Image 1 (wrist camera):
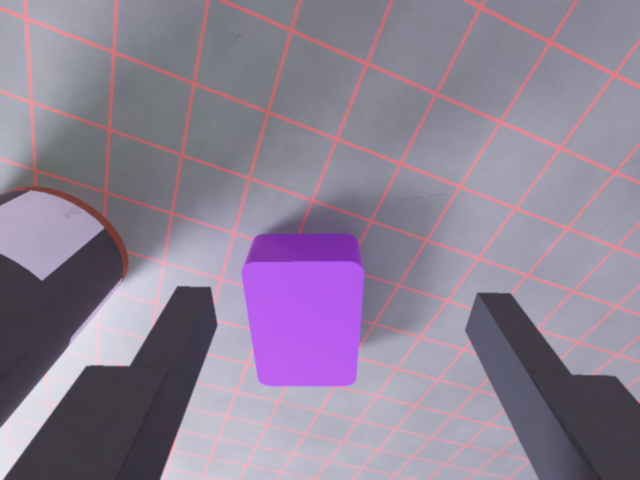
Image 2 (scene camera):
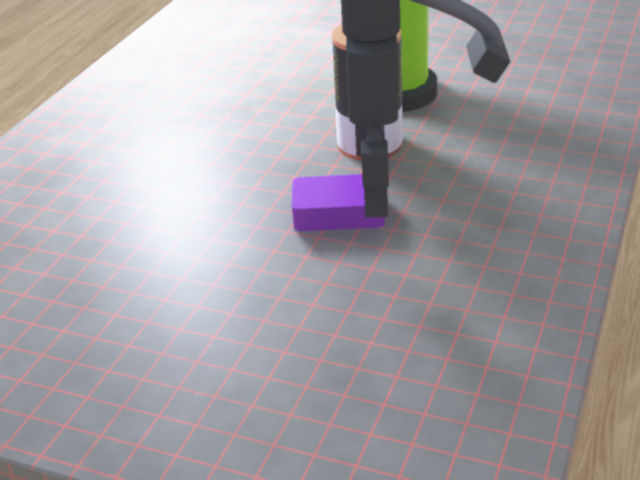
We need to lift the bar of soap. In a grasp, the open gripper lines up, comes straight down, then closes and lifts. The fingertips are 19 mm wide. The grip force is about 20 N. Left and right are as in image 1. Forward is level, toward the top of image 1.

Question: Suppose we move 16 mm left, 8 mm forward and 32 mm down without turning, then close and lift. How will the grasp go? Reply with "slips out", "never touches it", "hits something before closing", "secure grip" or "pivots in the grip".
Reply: secure grip

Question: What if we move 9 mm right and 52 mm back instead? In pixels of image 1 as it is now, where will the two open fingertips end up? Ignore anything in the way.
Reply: [251, 390] and [463, 394]

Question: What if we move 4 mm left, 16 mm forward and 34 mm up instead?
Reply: [156, 344] and [514, 352]

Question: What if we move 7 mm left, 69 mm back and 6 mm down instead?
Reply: [226, 402] and [420, 405]

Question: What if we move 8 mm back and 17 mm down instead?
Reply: [229, 292] and [452, 297]

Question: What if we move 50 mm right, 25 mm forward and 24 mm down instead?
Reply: [344, 219] and [583, 224]
